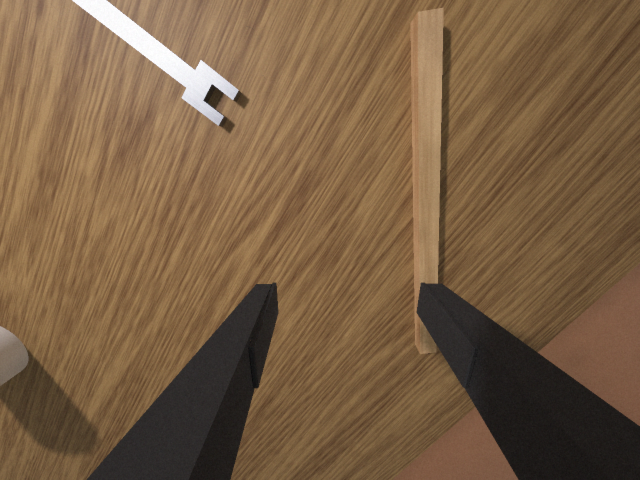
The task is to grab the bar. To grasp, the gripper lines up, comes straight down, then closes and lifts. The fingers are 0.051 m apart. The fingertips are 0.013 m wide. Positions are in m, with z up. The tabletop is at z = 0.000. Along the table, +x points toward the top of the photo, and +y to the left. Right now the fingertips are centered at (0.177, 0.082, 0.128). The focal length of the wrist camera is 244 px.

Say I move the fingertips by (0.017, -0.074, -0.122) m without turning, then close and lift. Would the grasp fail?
No
